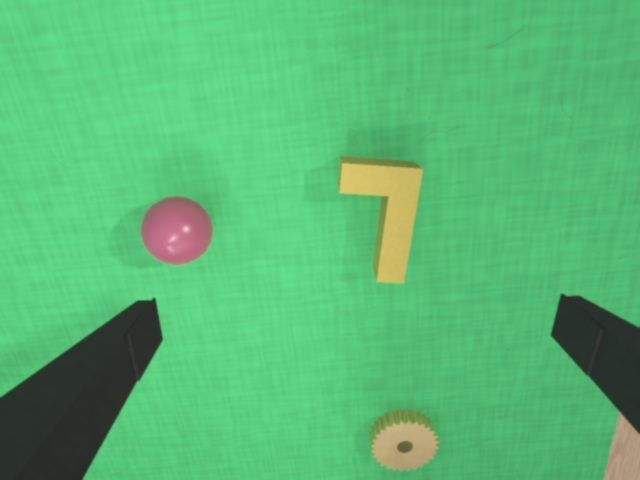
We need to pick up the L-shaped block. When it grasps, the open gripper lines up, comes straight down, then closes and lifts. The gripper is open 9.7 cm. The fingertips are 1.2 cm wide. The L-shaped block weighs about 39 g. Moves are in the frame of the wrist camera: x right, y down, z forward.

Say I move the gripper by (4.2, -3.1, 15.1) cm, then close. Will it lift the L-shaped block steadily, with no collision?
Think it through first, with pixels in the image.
Open fingertips: (325, 221) and (482, 219)
Their height above the table: 2.5 cm
Way in: clear.
Between the pads: nothing. They close 0.3 cm short of it.
Answer: No
